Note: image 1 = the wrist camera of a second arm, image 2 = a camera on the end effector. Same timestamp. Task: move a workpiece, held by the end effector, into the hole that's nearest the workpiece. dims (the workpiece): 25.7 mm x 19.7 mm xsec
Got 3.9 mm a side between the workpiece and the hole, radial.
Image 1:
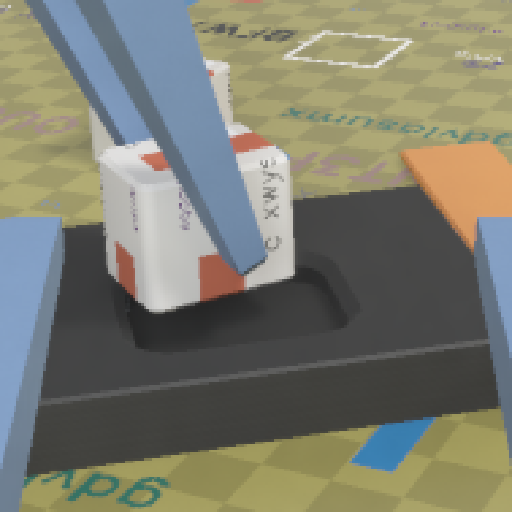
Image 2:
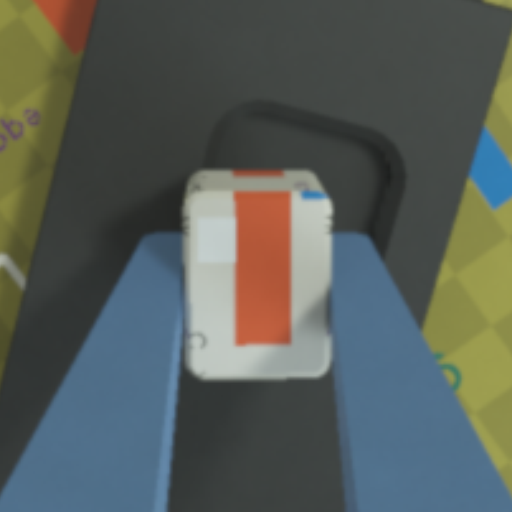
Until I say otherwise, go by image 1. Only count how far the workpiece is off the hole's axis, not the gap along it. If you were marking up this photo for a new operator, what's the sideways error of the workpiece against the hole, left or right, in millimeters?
Left, 5 mm
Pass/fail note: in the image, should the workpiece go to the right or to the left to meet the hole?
To the right
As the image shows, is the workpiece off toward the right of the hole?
No
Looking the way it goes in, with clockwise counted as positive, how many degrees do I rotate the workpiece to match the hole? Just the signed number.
+15
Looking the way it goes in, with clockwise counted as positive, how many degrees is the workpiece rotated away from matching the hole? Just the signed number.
-15
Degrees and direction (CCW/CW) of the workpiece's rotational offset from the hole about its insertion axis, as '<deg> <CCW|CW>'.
15 CCW
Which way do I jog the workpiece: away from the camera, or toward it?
toward
